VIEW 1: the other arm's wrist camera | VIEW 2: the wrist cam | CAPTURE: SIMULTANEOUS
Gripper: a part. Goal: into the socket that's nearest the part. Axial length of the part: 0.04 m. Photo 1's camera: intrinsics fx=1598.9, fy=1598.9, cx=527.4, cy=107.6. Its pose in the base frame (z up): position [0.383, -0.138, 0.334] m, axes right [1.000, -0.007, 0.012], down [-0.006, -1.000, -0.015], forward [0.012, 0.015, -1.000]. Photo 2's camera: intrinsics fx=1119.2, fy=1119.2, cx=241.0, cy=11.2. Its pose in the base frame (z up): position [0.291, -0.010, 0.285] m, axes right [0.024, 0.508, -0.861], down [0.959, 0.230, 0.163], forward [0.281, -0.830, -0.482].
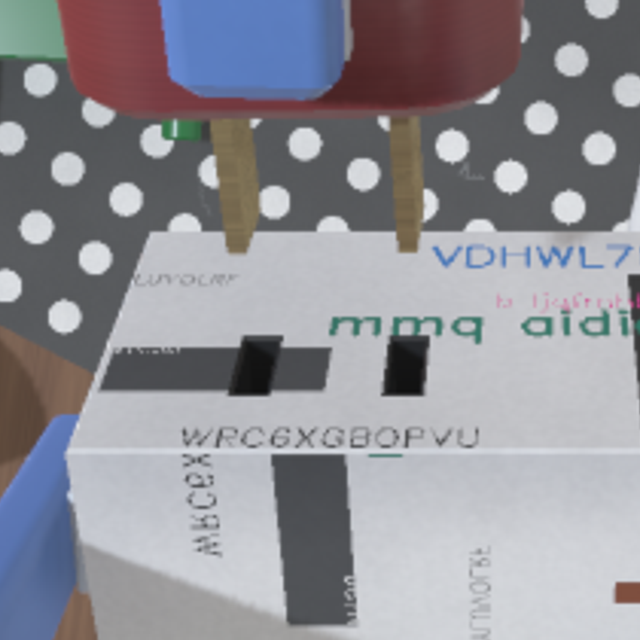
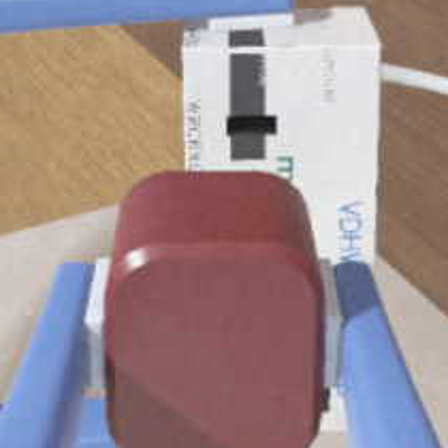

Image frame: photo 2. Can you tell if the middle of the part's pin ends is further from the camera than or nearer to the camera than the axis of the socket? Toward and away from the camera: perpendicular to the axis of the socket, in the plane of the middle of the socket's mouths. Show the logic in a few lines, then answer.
Photo 2: tip at (212, 217), socket at (252, 161)
Photo 1: tip at (328, 234), socket at (331, 364)
Let g be the gap along the axis, d the offset away from photo 2's camera, and s the offset to the right in photo 2
s ≈ -6.6 mm
In photo 2 it looks 8.0 mm out along the axis: 0.41 g + 0.91 d + 0.04 s = 8.0
In photo 1 it looks 9.8 mm out along the axis: 0.8 g - 0.07 d + 0.6 s = 9.8
Solving: g = 17.3 mm, d = 1.3 mm
Answer: further
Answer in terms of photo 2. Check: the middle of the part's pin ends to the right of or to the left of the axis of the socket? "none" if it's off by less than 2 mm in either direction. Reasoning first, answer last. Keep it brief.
Tip at (212, 217), socket at (252, 161)
Gap along the axis ≈ 17.3 mm
Pushed straight in, it lands at (212, 170)
Its miss has a component of 39.6 px to the left
Scale that way ≈ 6.04 px/mm
Offset = 39.6 / 6.04 = 6.6 mm
Answer: left
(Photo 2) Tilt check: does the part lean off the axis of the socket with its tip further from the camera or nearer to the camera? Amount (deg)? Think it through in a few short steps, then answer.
If it were straight, the part would be seen about 27° from end-on
It's seen about 25° from end-on
Its tail end leans 27 - 25 = 2° nearer to the camera, so its tip points further from the camera
Answer: further, 2°
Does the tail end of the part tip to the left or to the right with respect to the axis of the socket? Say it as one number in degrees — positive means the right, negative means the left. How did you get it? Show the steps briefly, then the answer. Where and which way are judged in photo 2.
Tip at (212, 217)
30 mm back along its center line: (214, 322)
If it were straight, that would be at (213, 327)
The difference has a component of 1.2 px to the right
At about 7.99 px/mm, that's 1.2 / 7.99 = 0.2 mm
Its tail end leans asin(0.2 / 30) = 0° that way
Answer: 0
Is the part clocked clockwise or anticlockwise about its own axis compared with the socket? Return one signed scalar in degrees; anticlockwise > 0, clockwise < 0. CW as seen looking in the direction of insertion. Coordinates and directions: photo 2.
-1
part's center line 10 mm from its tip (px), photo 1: (317, 118)
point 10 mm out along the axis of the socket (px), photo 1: (324, 265)
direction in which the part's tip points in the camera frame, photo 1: [0.02, 0.88, 0.47]
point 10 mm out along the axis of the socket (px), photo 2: (254, 187)
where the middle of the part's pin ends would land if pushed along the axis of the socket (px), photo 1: (340, 413)
